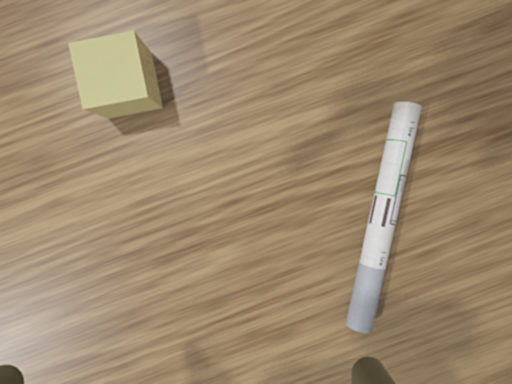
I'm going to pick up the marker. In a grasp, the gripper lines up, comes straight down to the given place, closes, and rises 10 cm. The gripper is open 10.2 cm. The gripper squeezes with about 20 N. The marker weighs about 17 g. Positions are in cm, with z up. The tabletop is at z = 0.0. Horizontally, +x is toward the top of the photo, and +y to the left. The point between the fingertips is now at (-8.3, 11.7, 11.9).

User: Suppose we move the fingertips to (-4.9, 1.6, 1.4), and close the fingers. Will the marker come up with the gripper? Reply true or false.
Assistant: false
